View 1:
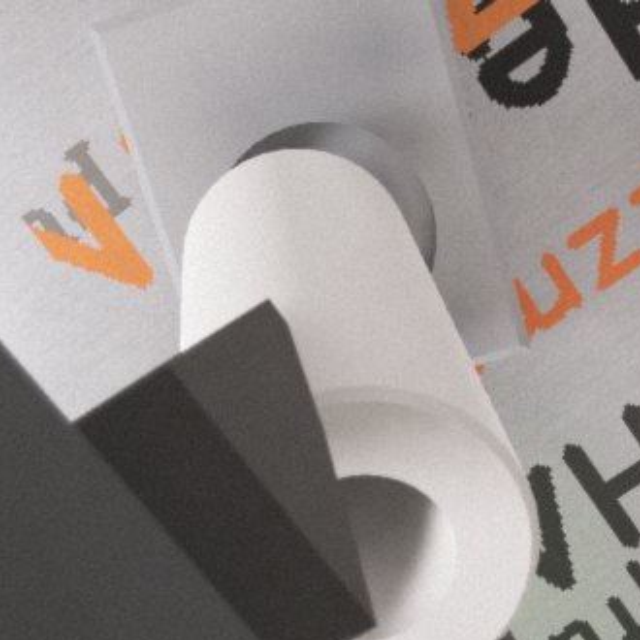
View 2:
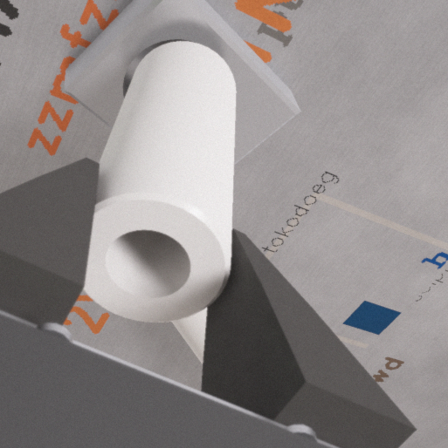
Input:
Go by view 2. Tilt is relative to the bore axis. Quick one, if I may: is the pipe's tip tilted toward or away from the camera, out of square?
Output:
Away

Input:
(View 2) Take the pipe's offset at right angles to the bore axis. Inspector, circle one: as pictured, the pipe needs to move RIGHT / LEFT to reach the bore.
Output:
Left

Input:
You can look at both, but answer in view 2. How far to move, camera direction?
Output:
3.1 mm away from the camera.

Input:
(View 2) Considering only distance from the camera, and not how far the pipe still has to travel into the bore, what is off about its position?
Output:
It is too close to the camera

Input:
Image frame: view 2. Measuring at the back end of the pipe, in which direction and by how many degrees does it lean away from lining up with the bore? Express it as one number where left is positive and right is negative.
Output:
+9°

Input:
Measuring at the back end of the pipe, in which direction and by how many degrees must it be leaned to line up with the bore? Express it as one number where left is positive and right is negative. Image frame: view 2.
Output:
-9°

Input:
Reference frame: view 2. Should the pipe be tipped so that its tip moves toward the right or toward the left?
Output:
Its tip should move toward the left.
